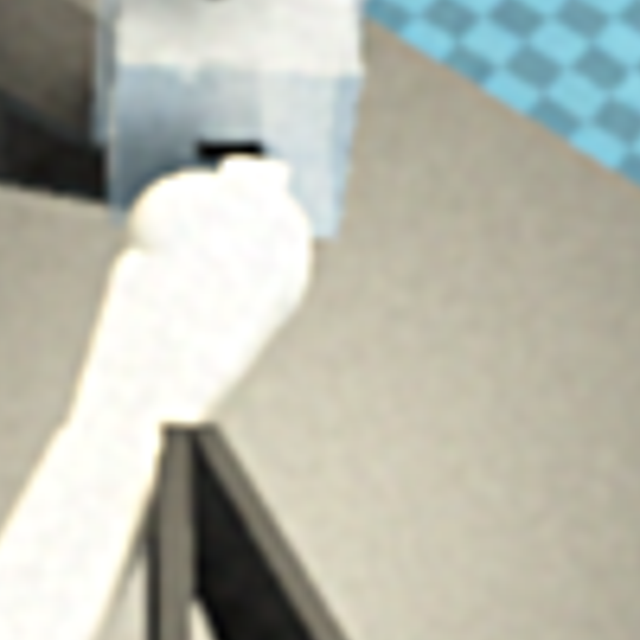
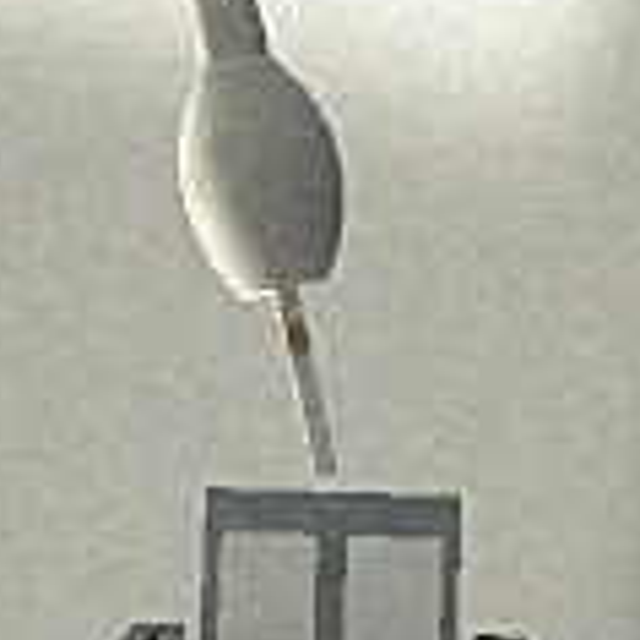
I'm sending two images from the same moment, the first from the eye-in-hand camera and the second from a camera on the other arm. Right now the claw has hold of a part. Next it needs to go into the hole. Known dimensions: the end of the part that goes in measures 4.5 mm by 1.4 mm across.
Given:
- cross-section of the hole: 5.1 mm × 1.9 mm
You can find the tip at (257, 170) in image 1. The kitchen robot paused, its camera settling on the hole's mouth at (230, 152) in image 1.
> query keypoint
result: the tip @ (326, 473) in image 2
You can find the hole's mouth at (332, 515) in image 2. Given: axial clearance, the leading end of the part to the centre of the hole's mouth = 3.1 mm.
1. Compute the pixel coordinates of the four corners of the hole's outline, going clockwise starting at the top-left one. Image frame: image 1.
(199, 140), (263, 144), (261, 164), (197, 161)

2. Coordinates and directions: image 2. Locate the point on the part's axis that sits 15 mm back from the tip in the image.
(277, 249)

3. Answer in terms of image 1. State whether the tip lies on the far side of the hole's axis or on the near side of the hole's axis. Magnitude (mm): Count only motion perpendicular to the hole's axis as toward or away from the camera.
Near side, 0.2 mm

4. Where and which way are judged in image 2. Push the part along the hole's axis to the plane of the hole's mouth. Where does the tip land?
(325, 519)

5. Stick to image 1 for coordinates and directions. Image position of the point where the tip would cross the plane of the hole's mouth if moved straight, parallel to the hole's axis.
(256, 148)

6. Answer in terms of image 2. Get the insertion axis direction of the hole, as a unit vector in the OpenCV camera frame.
[-0.04, 0.99, -0.10]

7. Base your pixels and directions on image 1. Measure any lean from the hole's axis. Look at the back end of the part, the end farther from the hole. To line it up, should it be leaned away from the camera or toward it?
Away

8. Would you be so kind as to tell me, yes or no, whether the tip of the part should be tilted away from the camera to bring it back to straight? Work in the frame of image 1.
No

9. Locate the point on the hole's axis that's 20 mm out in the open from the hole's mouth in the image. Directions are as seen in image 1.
(236, 307)

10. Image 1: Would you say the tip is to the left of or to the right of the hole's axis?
Right

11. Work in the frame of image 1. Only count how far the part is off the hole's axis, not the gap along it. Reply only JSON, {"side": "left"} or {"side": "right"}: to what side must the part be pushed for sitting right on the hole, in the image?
{"side": "left"}

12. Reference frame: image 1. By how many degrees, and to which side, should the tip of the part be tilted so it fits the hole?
10° to the left

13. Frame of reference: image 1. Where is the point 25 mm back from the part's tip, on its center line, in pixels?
(200, 286)

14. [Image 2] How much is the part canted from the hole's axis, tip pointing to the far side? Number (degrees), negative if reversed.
12

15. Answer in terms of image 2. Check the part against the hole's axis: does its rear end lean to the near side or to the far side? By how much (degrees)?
Near side, 12 degrees

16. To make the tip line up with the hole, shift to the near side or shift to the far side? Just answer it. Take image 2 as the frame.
Near side

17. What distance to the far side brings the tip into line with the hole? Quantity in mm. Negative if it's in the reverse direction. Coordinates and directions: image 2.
-2.0
